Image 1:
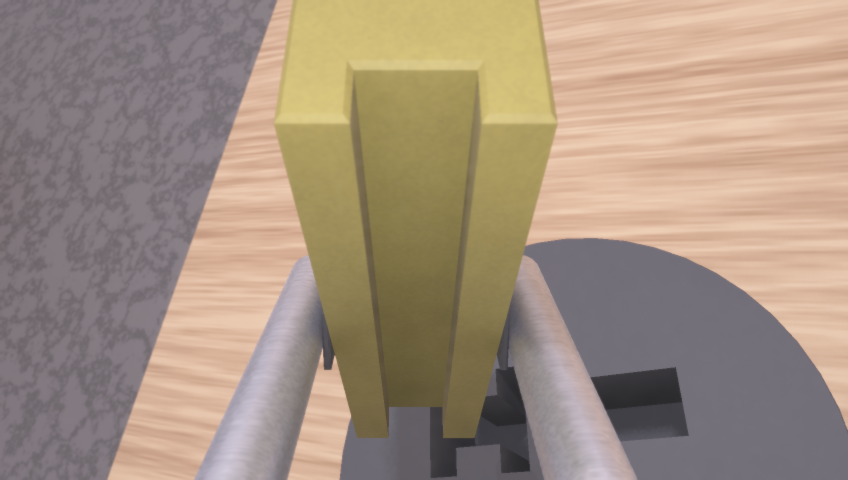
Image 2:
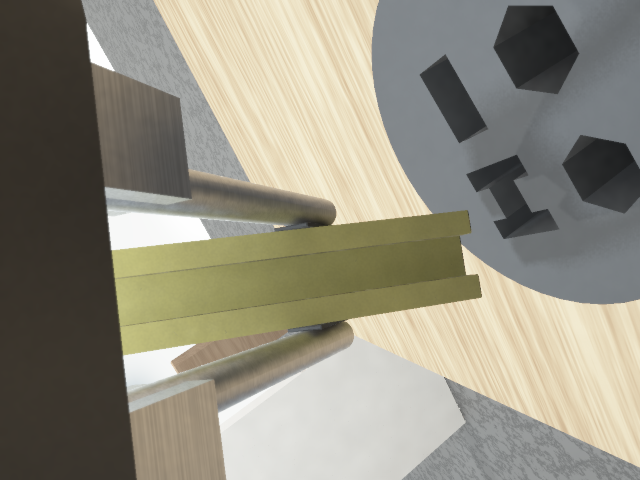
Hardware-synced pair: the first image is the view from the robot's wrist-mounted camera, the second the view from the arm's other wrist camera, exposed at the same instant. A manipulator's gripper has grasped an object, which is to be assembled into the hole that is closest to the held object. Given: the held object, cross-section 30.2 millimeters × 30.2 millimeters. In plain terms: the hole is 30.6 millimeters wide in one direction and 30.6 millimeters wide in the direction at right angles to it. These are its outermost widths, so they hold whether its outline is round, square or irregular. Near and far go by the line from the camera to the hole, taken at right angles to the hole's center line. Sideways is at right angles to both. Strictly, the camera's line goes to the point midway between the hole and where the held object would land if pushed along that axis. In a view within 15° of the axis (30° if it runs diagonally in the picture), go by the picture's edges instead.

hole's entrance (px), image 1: (476, 421)
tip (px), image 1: (415, 382)
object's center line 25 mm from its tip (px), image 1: (415, 345)
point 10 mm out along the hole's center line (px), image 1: (464, 414)
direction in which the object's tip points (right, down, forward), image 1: [0.00, 0.54, 0.84]
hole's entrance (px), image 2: (509, 200)
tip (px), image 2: (454, 256)
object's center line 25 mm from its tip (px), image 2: (391, 265)
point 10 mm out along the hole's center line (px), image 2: (491, 213)
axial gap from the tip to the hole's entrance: 30.1 mm
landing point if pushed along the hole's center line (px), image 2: (509, 215)
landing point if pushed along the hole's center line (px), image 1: (457, 407)

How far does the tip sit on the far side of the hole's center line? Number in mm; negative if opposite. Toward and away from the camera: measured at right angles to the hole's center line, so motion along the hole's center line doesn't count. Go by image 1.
7.7

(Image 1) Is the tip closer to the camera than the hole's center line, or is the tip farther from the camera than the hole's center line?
farther

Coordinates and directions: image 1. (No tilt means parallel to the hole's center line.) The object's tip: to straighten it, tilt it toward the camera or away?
Toward, by 19°.

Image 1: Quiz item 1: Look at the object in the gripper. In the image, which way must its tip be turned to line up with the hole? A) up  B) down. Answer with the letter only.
A

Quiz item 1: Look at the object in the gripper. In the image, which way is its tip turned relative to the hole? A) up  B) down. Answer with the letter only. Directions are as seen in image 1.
B

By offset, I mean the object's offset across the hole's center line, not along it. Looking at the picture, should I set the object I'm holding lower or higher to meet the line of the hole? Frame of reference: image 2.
higher

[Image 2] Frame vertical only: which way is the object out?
Toward the bottom
